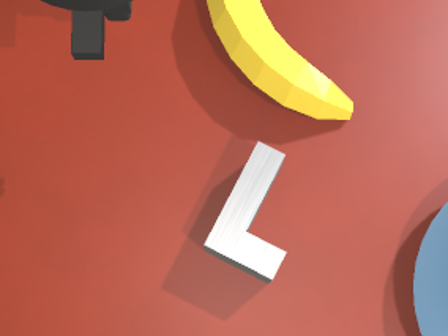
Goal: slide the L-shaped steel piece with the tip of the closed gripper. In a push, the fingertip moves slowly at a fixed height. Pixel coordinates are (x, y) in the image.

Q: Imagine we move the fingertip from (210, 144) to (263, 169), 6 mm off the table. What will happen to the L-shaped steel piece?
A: It slides, and turns clockwise by about 25° (seen from above).
